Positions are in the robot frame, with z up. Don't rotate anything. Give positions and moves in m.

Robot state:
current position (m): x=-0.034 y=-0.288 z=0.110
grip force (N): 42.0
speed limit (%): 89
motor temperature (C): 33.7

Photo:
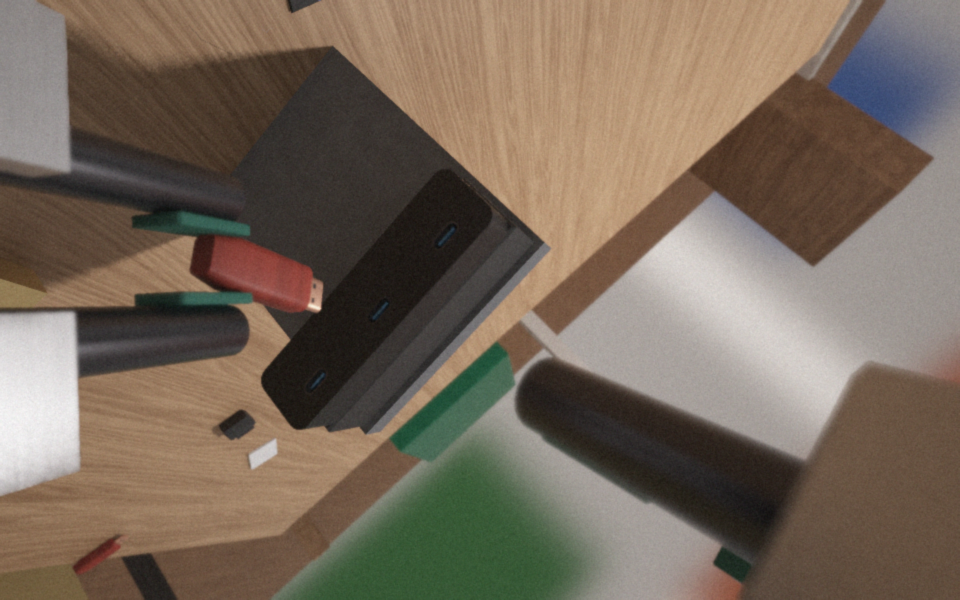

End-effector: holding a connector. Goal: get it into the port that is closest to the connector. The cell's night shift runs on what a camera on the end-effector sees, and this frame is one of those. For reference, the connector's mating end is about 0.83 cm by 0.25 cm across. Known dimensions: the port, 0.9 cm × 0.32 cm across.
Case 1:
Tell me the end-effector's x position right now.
-0.034
